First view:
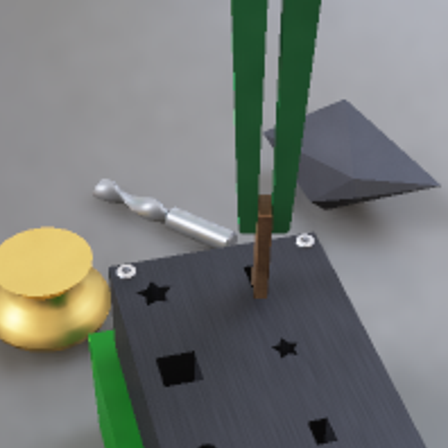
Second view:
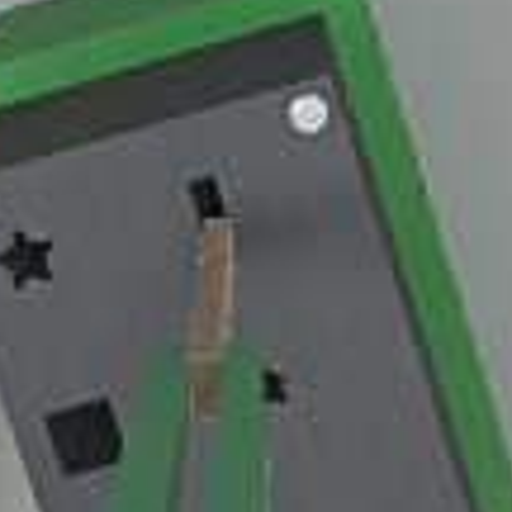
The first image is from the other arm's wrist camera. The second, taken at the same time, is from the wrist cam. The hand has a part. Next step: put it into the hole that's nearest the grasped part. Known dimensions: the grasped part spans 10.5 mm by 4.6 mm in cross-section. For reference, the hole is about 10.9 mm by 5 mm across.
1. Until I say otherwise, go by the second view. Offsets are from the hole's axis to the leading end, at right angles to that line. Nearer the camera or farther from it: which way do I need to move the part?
Nearer the camera.

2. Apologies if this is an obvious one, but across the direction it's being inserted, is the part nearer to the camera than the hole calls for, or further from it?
further

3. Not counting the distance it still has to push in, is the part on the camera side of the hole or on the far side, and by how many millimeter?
On the far side, 6.3 mm.

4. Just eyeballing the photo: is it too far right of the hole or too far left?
It's too far right.

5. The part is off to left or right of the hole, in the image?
Right

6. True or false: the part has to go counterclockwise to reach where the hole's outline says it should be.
True.

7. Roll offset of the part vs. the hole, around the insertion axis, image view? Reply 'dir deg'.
cw 14

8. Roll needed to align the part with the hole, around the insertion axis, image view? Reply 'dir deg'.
ccw 14

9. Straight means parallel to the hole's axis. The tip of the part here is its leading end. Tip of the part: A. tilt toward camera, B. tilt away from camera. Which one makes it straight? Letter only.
B

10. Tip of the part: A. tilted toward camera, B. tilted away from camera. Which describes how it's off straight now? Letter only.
A
